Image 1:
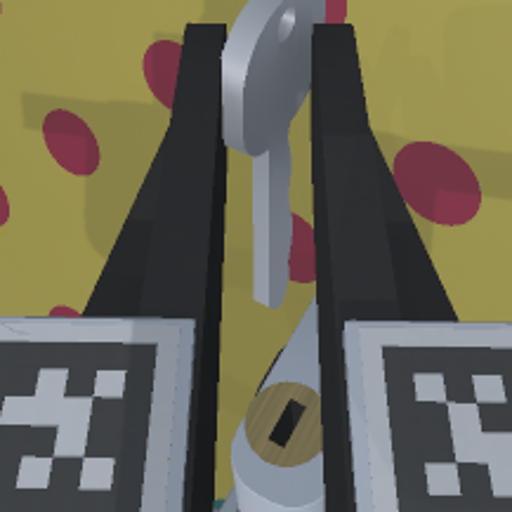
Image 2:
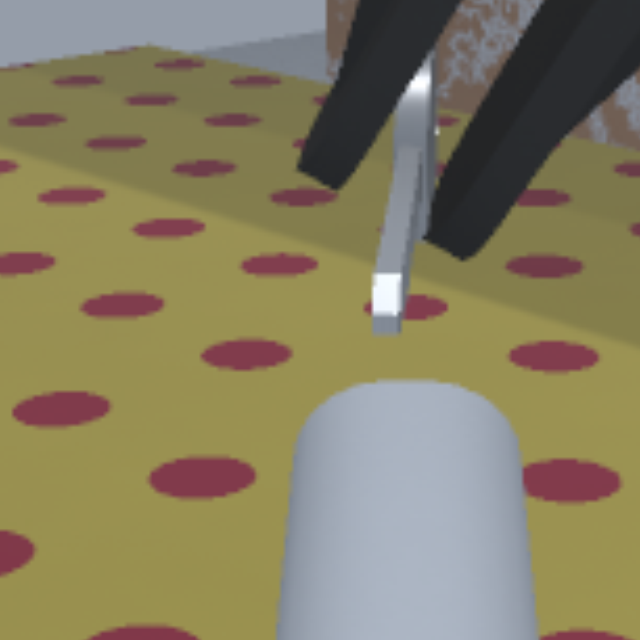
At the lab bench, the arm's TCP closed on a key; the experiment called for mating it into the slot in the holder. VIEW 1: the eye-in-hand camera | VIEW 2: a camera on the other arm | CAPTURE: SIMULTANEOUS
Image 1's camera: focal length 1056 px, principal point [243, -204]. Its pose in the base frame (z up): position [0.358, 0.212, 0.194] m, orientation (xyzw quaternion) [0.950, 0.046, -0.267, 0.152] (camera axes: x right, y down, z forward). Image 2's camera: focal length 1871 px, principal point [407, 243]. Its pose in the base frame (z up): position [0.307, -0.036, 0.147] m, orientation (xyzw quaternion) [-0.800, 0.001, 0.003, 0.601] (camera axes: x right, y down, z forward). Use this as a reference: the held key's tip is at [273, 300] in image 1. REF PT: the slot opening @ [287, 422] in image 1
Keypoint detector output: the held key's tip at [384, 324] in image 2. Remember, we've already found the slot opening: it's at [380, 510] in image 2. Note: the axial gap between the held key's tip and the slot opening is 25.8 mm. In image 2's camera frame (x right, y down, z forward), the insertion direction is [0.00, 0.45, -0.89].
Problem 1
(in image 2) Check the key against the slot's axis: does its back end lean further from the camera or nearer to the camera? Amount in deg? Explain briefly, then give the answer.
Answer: Tip at [384, 324]
30 mm back along its center line: [409, 180]
If it were straight, that would be at [388, 169]
The difference has a component of 10.6 px further from the camera
At about 9.59 px/mm, that's 10.6 / 9.59 = 1.1 mm
Its back end leans asin(1.1 / 30) = 2° that way, so its tip points nearer to the camera
Final answer: 2° further
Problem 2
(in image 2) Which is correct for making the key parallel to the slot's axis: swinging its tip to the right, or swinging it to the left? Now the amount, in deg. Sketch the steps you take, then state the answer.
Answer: Tip at [384, 324]
30 mm back along its center line: [409, 180]
If it were straight, that would be at [388, 169]
The difference has a component of 22.0 px to the right
At about 10.49 px/mm, that's 22.0 / 10.49 = 2.1 mm
Its back end leans asin(2.1 / 30) = 4° that way, so its tip points to the left
Final answer: 4° right
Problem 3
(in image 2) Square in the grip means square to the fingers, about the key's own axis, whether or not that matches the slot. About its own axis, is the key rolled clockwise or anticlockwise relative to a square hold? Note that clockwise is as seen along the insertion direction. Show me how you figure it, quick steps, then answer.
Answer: Across its tip, its midline runs from [371, 324] to [398, 325]
Square in the fingers, that would run from [373, 318] to [396, 331]
So it's rolled about 29° clockwise
Final answer: clockwise
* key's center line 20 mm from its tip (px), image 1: [273, 190]
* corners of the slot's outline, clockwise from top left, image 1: [290, 398], [306, 406], [284, 448], [267, 439]
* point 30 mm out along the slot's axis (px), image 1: [270, 279]
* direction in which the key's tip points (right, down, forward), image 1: [0.01, 0.89, 0.46]
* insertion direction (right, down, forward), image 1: [0.09, 0.88, 0.46]
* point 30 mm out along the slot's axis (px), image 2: [385, 299]
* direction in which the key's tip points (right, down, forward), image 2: [-0.07, 0.42, -0.91]
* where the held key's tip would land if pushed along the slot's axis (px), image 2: [380, 510]
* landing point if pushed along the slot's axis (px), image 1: [287, 422]
